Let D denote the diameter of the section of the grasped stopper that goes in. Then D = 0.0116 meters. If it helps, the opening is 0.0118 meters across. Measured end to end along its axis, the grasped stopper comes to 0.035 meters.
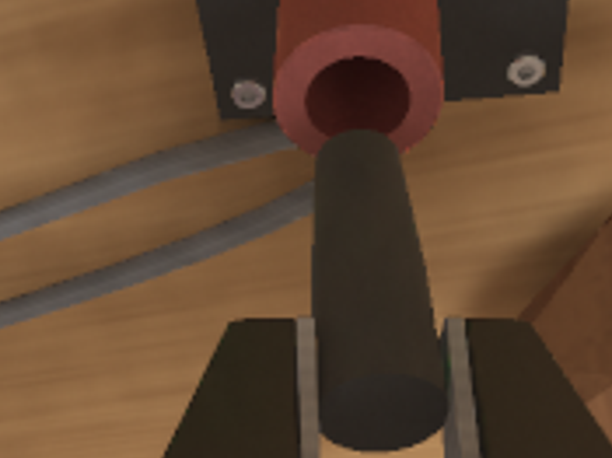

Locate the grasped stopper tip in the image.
(357, 163)
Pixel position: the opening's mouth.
(357, 101)
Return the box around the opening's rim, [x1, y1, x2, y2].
[304, 56, 410, 143]
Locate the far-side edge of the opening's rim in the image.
(357, 143)
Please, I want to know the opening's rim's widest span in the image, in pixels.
106
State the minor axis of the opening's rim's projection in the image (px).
86
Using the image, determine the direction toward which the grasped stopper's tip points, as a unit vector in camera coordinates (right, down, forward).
[0.00, -0.81, 0.59]
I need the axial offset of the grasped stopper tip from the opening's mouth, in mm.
7
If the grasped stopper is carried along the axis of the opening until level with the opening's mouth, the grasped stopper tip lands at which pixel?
(357, 122)
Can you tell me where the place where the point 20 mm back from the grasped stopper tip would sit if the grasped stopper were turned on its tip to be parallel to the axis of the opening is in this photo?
(357, 297)
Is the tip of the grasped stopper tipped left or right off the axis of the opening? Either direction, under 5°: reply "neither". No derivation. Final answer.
neither
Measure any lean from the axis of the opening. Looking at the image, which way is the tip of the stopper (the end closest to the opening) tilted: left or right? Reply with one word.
left
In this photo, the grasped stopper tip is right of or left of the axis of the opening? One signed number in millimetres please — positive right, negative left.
0
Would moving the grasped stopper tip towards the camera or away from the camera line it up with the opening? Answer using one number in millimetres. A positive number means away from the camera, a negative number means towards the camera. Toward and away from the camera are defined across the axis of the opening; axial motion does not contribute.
-3
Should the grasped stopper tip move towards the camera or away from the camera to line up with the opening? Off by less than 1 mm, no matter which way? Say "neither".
towards
